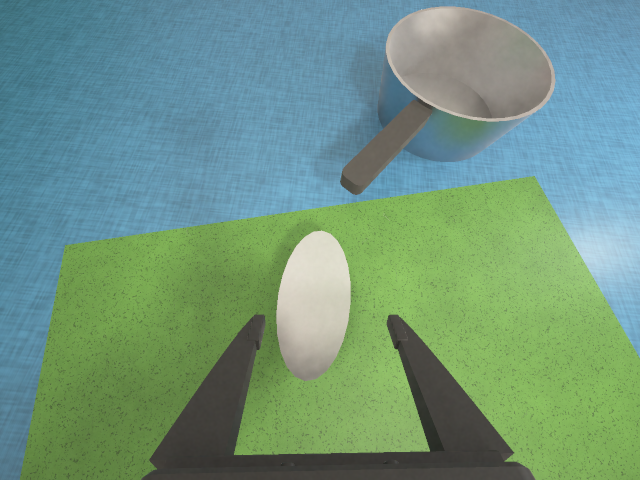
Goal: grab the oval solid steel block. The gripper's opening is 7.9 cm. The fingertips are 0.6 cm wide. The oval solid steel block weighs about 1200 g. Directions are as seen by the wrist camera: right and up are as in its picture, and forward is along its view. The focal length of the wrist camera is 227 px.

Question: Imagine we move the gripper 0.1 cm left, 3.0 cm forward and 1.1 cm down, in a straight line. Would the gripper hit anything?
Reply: No.

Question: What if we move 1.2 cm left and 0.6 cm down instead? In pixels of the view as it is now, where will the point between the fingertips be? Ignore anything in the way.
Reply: [308, 327]

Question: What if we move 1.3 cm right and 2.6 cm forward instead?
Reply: [342, 307]

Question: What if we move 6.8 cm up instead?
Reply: [326, 213]

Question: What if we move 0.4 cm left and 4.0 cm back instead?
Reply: [320, 348]
